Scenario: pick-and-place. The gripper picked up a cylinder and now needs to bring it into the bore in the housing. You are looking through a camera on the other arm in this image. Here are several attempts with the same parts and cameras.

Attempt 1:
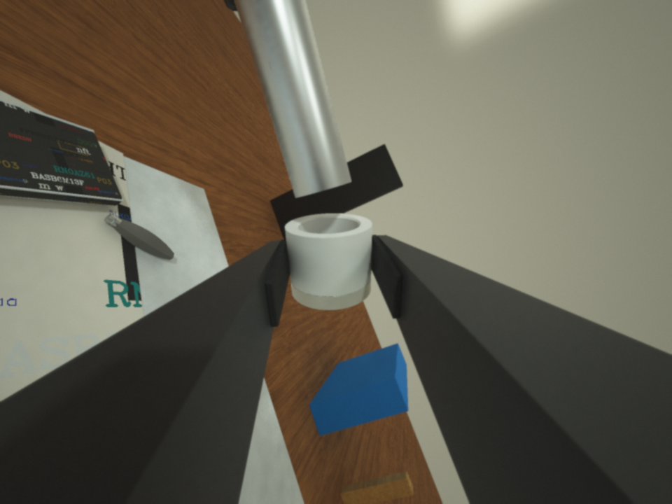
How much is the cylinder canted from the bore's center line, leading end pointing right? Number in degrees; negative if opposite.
13
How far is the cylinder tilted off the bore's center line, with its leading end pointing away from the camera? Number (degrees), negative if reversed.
-7

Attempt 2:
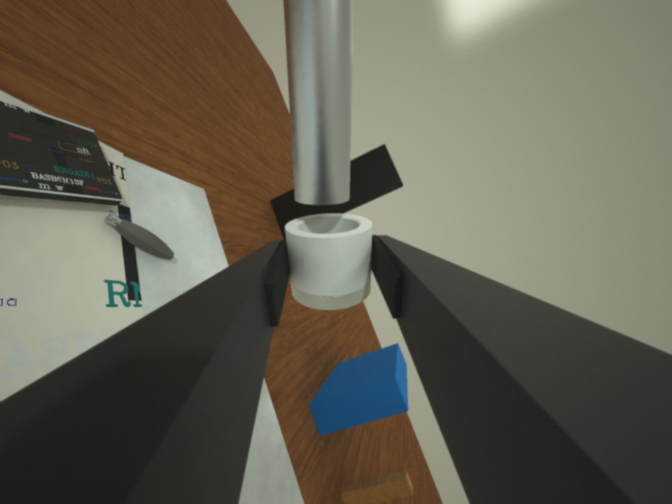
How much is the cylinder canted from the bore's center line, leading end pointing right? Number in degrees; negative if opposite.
-2
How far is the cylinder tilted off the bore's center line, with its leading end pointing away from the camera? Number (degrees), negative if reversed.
1

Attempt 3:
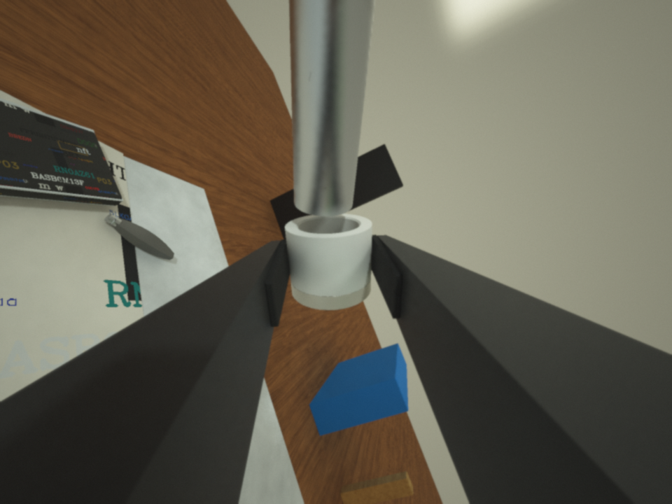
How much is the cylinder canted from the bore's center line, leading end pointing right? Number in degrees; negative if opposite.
-5
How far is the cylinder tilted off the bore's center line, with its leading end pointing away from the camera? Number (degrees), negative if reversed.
14

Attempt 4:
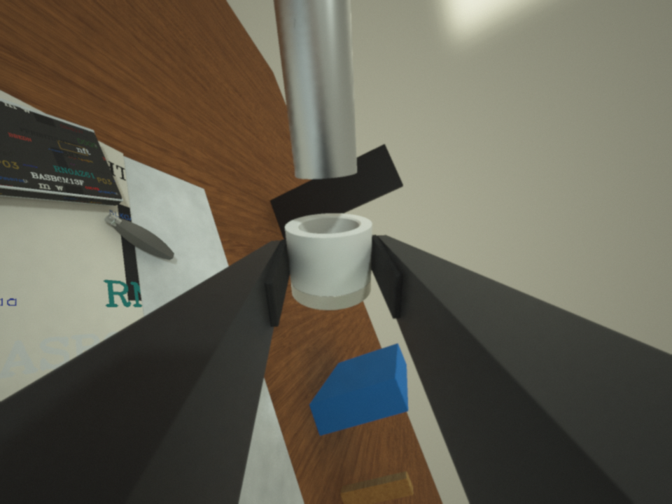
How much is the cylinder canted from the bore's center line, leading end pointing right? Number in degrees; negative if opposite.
2
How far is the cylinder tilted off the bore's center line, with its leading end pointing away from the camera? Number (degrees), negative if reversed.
1

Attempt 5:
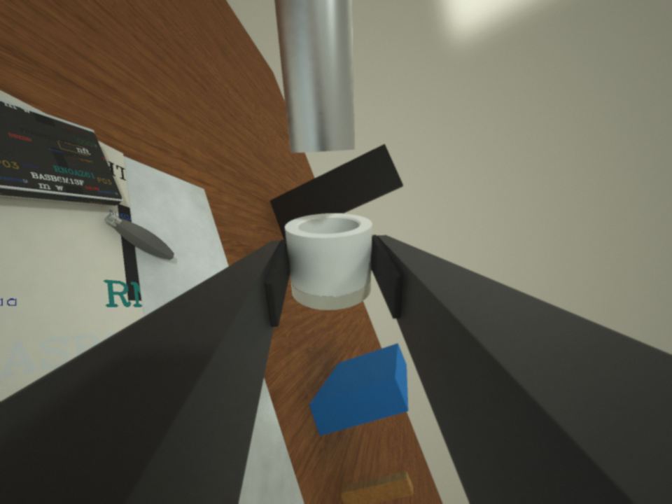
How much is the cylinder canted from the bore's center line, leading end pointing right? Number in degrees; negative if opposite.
1
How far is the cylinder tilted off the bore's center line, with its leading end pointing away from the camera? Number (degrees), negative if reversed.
0

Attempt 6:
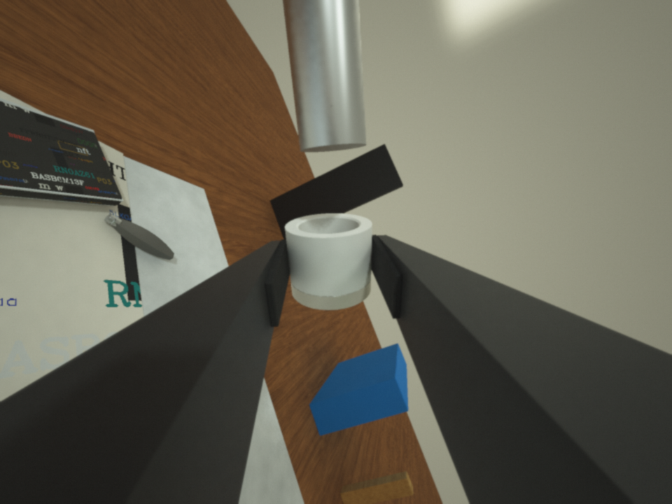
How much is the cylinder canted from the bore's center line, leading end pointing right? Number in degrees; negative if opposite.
3
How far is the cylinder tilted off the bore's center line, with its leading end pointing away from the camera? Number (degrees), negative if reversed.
-6

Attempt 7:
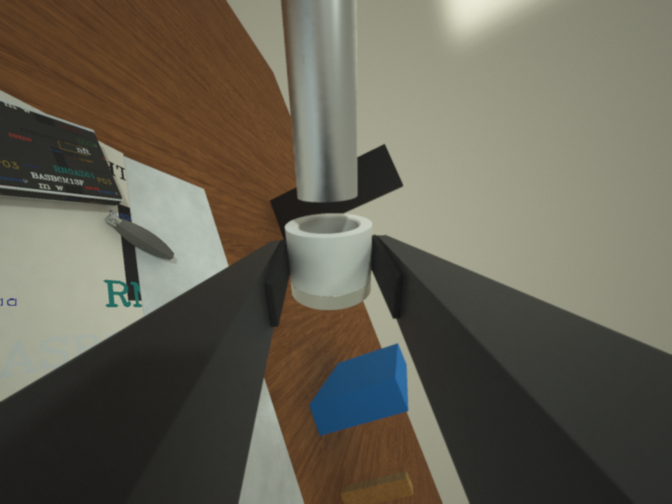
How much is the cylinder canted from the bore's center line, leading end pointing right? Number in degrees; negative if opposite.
0
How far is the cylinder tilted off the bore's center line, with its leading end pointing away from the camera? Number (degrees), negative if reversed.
0

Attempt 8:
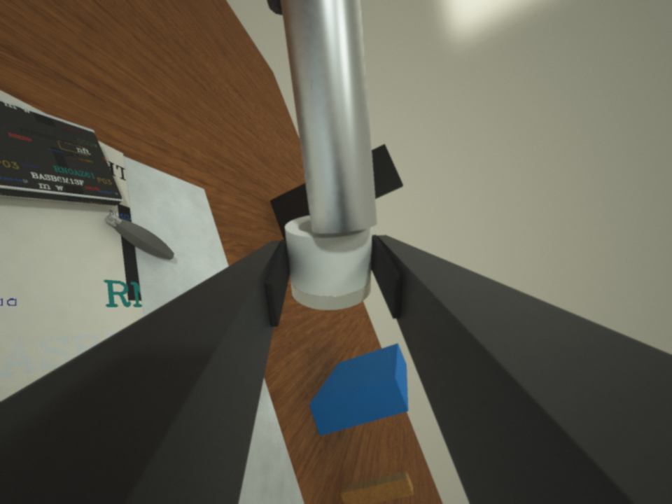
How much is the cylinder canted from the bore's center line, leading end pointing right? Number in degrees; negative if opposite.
5
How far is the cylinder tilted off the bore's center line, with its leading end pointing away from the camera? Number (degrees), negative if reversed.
-8
